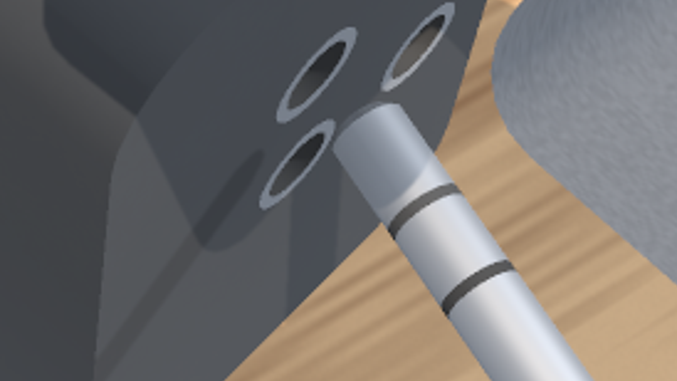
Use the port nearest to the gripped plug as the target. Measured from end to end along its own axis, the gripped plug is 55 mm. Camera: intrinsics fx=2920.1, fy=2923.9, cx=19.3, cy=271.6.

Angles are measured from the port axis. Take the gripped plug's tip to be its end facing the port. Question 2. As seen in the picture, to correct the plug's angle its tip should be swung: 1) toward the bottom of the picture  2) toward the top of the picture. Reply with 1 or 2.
1
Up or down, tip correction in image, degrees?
Down 15°
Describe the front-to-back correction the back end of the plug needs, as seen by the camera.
Leaning away from the camera
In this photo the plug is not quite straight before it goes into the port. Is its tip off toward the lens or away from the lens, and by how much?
Away from the lens, 7°
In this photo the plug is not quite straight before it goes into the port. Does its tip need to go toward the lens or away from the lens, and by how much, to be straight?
Toward the lens, 7°
